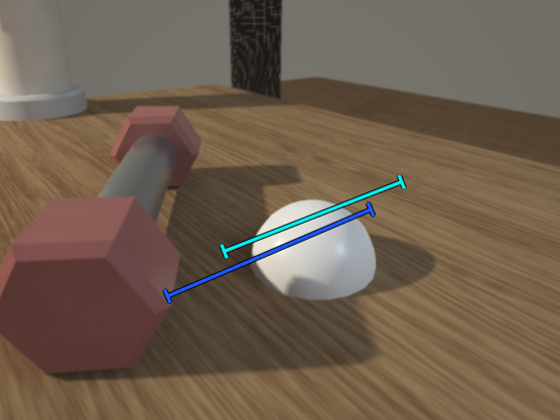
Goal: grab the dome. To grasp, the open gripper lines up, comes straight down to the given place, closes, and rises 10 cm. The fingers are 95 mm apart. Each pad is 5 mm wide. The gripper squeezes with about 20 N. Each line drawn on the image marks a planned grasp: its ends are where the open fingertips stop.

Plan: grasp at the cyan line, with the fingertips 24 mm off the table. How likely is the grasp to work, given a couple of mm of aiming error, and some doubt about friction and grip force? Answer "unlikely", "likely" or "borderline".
unlikely
